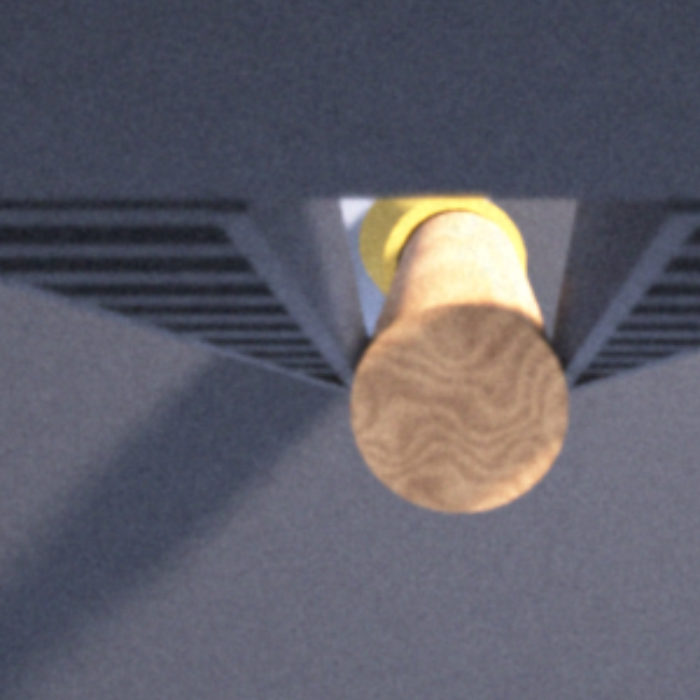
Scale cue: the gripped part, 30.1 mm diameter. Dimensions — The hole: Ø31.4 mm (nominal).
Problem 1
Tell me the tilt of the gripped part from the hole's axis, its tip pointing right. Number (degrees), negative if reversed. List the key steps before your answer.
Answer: Tip at [459, 271]
50 mm back along its center line: [459, 306]
If it were straight, that would be at [506, 306]
The difference has a component of 45.6 px left
At about 4.62 px/mm, that's 45.6 / 4.62 = 9.9 mm
Its back end leans asin(9.9 / 50) = 11° that way, so its tip points right
=> +11
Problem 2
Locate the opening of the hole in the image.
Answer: [455, 268]
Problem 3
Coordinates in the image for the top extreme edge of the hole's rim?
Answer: [455, 208]
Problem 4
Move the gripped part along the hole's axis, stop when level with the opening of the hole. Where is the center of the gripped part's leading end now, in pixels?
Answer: [455, 268]
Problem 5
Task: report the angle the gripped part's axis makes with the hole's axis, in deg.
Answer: 11
